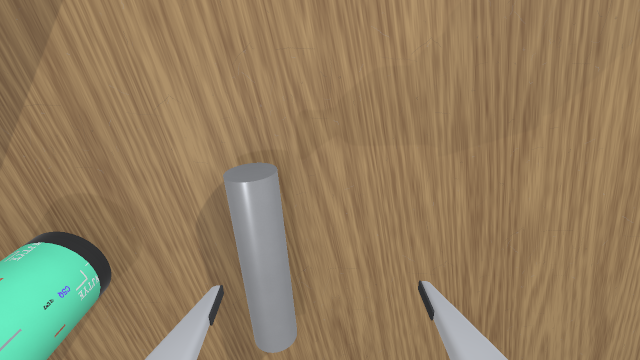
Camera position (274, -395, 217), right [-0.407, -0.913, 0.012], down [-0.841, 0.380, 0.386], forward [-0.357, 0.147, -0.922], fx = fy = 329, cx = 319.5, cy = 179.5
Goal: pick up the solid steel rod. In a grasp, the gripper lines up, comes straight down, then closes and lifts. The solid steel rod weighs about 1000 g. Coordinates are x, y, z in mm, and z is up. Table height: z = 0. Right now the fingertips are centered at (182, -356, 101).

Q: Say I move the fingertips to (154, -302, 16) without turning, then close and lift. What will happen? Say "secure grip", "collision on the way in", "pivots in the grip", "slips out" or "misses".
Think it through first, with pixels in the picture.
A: Open fingertips: (209, 261) and (326, 258)
Their height above the table: 16 mm
Way in: clear.
The fingers overlap it by 18 mm from their tips.
Width at the pads: 34 mm
Once gripped, the pads press on it head-on.
Weight: about 1000 g
Center of mass: (264, 262), 1 mm horizontally from the middle of where it's gripped
The pads can hold that.
Answer: secure grip

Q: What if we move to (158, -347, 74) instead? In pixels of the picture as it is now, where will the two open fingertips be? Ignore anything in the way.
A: (243, 291) and (400, 288)

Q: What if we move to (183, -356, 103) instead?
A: (220, 290) and (418, 286)

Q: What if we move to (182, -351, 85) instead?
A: (223, 269) and (399, 265)

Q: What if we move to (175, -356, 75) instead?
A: (243, 264) and (407, 260)
